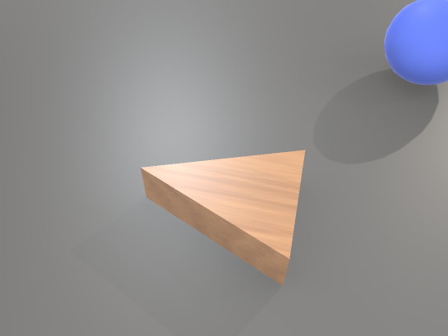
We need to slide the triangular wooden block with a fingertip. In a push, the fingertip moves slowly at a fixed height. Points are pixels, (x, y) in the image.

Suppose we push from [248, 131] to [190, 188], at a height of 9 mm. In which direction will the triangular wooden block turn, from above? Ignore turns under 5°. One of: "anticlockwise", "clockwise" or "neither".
anticlockwise
